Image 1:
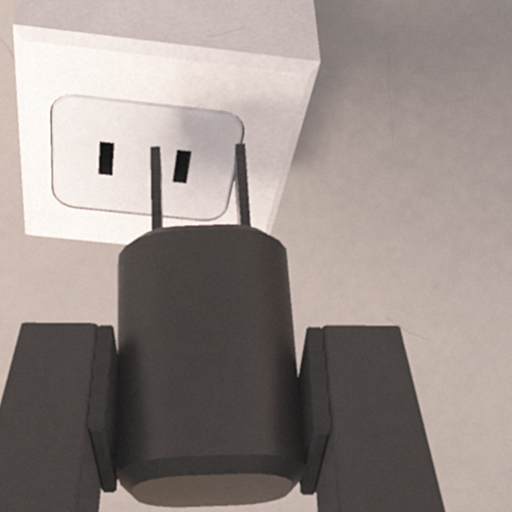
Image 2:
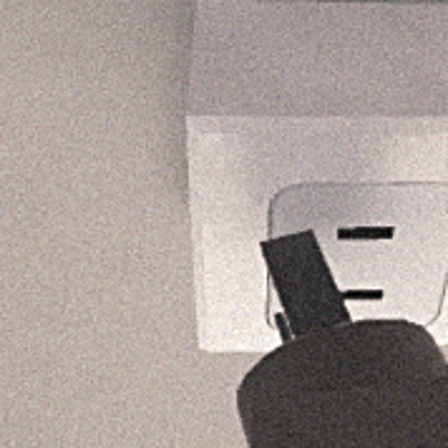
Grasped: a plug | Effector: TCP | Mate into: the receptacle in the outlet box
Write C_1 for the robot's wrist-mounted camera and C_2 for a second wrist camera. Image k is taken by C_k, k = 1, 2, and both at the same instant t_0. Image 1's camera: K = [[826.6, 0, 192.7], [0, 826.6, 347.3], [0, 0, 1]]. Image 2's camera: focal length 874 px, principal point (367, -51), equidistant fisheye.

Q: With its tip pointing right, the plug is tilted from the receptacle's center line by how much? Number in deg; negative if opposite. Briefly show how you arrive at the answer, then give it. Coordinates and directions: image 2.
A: Tip at (291, 275)
10 mm back along its center line: (315, 335)
If it were straight, that would be at (296, 341)
The difference has a component of 19.4 px right
At about 9.03 px/mm, that's 19.4 / 9.03 = 2.1 mm
Its rear end leans asin(2.1 / 10) = 12° that way, so its tip points left
=> -12

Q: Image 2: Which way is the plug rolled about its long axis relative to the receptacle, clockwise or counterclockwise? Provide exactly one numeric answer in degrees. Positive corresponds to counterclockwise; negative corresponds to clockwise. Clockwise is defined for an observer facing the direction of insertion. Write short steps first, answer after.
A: Across its tip, its midline runs from (265, 281) to (316, 268)
Matched to the receptacle, that would run from (265, 279) to (316, 270)
So it's rolled about 8° counterclockwise
=> +8

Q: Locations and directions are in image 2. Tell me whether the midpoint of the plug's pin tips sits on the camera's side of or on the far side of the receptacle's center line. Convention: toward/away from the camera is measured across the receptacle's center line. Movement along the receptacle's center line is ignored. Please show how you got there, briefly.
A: Image 2: tip at (291, 275), receptacle at (361, 265)
Image 1: tip at (197, 155), receptacle at (144, 162)
Let g be the gap along the axis, d the offset away from image 2's camera, and s the offset to the right in image 2
s ≈ -8.8 mm
In image 2 it looks 0.0 mm out along the axis: 0.76 g + 0.65 d + 0.03 s = 0.0
In image 1 it looks 8.0 mm across the axis (right is positive): -0.99 d + 0.12 s = 8.0
Solving: g = 8.2 mm, d = -9.1 mm
=> camera's side

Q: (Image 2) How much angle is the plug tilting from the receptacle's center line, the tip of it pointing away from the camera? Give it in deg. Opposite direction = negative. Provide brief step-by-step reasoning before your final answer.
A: If it were straight, the plug would be seen about 50° from end-on
It's seen about 47° from end-on
Its rear end leans 50 - 47 = 3° towards the camera, so its tip points away from the camera
=> +3
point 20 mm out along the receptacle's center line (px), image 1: (137, 252)
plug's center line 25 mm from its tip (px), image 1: (204, 302)
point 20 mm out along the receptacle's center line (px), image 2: (380, 389)
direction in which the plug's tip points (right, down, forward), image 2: [-0.32, -0.40, 0.86]
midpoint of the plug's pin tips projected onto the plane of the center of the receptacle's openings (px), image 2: (288, 226)
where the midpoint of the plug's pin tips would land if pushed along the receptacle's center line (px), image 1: (198, 120)

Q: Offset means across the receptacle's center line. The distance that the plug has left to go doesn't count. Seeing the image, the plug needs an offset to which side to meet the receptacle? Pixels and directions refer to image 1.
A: The left
